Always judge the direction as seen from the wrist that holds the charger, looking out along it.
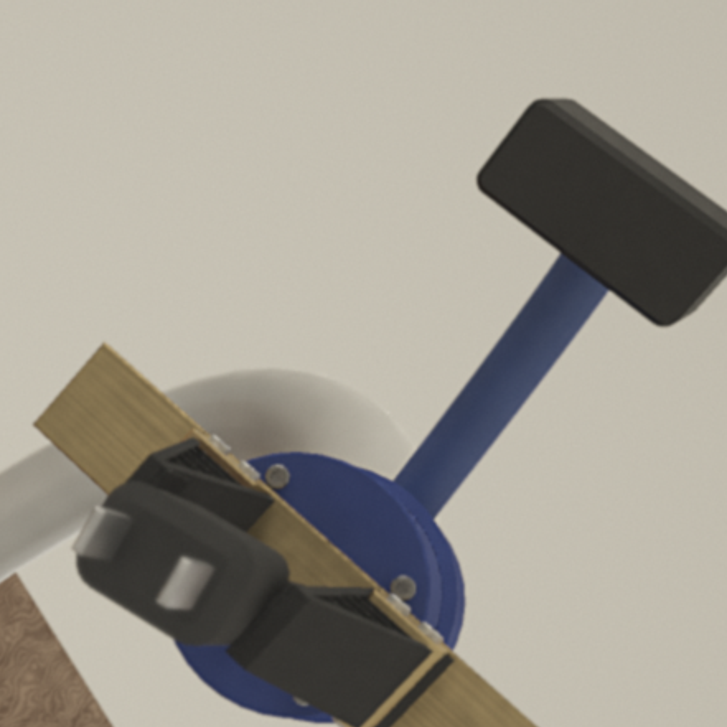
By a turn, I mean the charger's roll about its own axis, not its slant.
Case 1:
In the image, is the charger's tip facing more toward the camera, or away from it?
toward

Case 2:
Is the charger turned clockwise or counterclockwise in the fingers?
clockwise
